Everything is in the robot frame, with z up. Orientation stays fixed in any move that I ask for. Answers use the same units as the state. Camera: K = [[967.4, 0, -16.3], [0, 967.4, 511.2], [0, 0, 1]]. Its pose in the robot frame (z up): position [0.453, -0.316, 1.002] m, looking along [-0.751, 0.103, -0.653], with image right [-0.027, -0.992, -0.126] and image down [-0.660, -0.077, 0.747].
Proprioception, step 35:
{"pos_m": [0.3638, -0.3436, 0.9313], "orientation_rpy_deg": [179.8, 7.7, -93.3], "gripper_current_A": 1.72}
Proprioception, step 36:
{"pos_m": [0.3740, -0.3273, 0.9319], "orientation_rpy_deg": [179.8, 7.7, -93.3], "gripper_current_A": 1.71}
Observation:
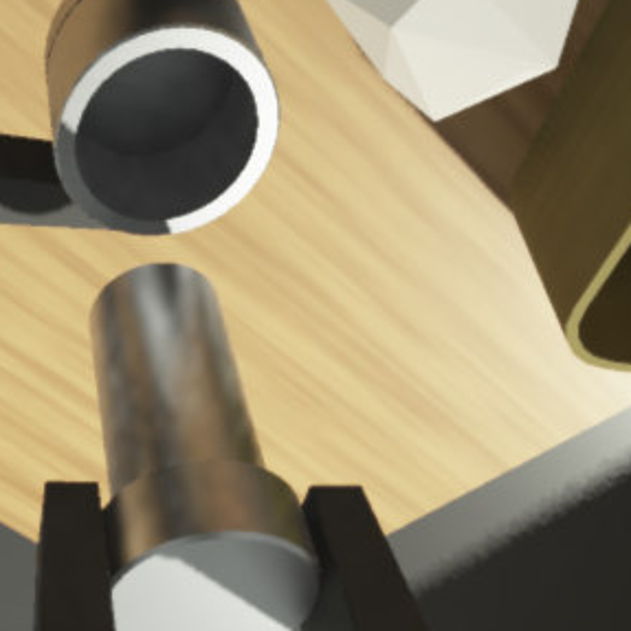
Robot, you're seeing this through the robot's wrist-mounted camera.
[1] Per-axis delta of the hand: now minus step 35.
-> [0.0102, 0.0163, 0.0006]

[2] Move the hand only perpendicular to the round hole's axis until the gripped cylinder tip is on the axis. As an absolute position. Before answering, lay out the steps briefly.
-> Now at [0.3740, -0.3273, 0.9319]
Move by [0.0206, -0.0002, 0.0001]
x: 0.3740 + 0.0206 = 0.3946
y: -0.3273 - 0.0002 = -0.3275
z: 0.9319 + 0.0001 = 0.9320
So: [0.3946, -0.3275, 0.9320]

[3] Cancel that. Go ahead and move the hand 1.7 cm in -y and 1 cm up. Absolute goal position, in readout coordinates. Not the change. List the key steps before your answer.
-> Now at [0.3740, -0.3273, 0.9319]
Move by [0.0000, -0.0170, 0.0100]
x: 0.3740 + 0.0000 = 0.3740
y: -0.3273 - 0.0170 = -0.3443
z: 0.9319 + 0.0100 = 0.9419
So: [0.3740, -0.3443, 0.9419]

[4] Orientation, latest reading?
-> [179.8, 7.7, -93.3]
